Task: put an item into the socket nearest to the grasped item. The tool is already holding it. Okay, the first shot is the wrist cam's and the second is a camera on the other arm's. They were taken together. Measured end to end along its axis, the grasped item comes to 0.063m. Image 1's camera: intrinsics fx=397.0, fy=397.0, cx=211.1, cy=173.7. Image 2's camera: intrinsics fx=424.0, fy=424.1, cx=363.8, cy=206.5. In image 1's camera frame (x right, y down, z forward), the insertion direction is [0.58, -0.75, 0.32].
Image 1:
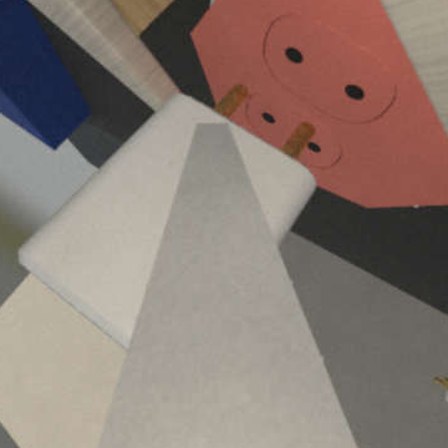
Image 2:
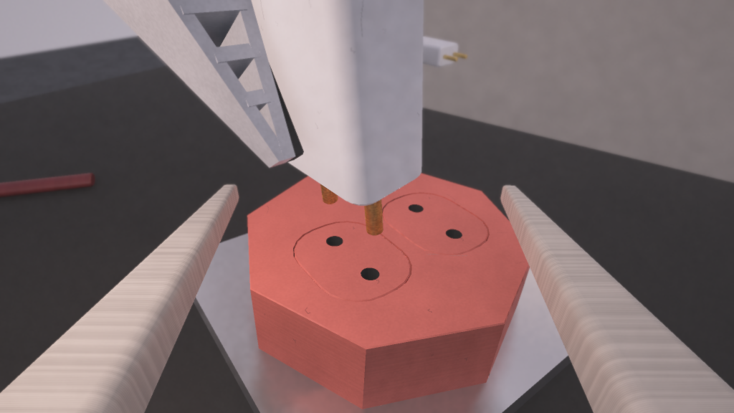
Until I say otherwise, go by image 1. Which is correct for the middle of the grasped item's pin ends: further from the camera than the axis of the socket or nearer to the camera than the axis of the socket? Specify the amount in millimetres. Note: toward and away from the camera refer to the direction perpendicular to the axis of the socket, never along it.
Nearer, 3.2 mm
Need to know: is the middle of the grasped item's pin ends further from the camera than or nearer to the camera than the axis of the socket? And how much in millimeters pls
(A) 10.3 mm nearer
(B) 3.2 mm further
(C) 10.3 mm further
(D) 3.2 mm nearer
D
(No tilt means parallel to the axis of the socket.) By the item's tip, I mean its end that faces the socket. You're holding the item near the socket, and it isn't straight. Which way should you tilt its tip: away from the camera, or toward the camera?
toward
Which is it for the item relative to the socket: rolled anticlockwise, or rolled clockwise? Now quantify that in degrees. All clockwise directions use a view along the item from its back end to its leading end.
Anticlockwise, 4 degrees
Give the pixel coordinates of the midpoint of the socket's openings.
(323, 73)
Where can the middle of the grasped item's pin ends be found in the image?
(274, 108)
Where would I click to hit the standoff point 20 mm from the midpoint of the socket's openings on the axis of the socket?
(285, 126)
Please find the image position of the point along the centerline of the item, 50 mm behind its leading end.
(145, 270)
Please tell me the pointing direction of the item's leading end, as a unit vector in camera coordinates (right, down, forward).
[0.57, -0.70, 0.44]
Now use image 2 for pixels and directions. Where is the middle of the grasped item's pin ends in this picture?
(351, 215)
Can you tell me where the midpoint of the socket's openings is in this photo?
(351, 256)
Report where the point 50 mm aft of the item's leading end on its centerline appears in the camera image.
(329, 21)
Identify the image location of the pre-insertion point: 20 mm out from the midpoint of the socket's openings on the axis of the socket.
(353, 201)
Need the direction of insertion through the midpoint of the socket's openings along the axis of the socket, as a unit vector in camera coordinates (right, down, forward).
[-0.04, 0.84, 0.54]
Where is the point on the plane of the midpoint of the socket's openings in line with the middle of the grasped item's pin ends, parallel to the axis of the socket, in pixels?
(350, 269)
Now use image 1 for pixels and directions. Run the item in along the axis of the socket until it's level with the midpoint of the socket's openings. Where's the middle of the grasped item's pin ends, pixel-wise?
(313, 56)
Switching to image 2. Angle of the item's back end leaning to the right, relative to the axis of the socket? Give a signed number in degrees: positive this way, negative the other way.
-6
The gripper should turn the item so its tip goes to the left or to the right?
So the tip goes to the left.
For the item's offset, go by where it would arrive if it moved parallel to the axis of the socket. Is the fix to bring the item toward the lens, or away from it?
Away from the lens, 5.9 mm.
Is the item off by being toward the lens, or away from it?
Toward the lens, 5.9 mm.
